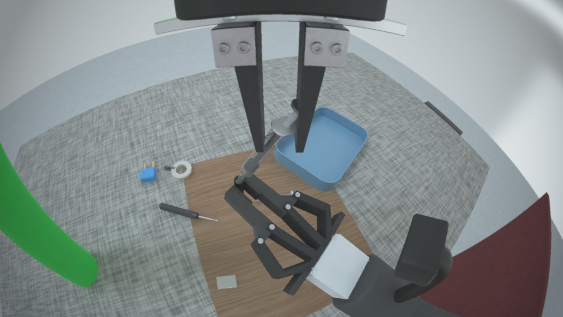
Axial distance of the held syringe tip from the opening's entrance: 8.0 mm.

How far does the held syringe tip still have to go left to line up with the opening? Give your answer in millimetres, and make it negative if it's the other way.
-0.9
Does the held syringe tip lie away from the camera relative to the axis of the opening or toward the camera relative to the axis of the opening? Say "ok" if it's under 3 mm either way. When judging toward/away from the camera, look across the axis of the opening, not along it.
Toward
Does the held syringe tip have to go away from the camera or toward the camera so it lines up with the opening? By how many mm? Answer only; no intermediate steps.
Away, 6.8 mm
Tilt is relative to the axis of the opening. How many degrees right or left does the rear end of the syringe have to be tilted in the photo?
22° left.
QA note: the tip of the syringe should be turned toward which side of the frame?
Right
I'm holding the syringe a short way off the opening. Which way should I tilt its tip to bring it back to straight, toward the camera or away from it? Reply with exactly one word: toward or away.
toward
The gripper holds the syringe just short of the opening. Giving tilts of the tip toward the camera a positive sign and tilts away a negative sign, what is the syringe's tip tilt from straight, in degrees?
-3°
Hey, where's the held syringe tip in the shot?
[238, 181]
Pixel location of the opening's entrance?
[239, 179]
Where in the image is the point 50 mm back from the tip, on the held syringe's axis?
[268, 146]
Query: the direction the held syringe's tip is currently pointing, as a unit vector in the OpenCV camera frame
[-0.52, 0.52, 0.68]
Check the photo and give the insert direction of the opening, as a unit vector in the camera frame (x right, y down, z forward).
[-0.16, 0.60, 0.78]
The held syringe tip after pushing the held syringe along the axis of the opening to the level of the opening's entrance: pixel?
[238, 186]
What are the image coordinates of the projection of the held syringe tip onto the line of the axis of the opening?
[239, 174]
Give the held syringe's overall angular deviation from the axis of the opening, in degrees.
22 degrees
